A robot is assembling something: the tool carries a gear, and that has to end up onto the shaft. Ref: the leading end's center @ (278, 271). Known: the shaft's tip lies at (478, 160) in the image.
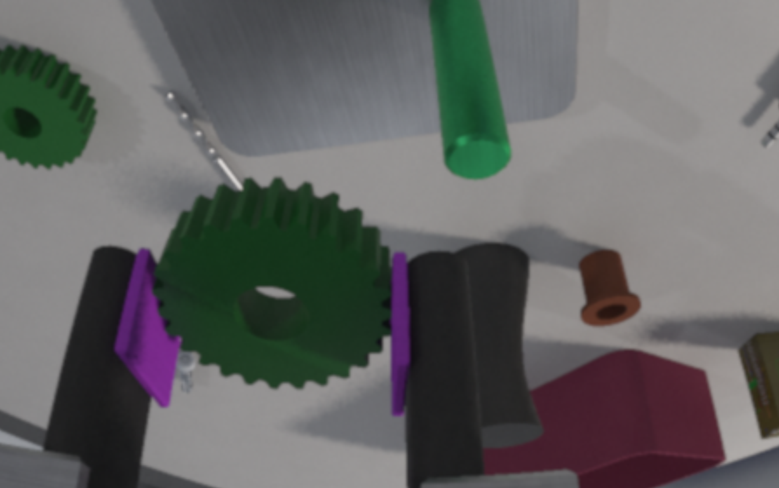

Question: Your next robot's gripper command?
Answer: Tilt the gear's rear end 16 deg away from the camera, pivoting on its leading end. Move the gear 34.1 mm right and 13.9 mm toward the camera. Then push it straight on.

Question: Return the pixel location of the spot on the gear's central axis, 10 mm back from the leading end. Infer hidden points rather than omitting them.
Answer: (271, 312)

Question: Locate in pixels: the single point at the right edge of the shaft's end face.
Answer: (507, 160)

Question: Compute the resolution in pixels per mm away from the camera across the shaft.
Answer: 4.0

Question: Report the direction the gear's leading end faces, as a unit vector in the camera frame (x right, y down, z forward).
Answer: [0.01, -0.52, 0.85]

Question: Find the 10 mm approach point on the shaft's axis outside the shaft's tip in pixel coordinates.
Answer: (484, 207)

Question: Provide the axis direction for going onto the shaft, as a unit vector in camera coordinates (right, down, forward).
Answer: [0.00, -0.74, 0.68]

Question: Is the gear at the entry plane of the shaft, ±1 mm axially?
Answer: no

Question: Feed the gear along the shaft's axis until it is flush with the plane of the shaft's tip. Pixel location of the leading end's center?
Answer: (285, 211)

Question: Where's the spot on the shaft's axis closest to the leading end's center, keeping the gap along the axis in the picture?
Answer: (486, 224)
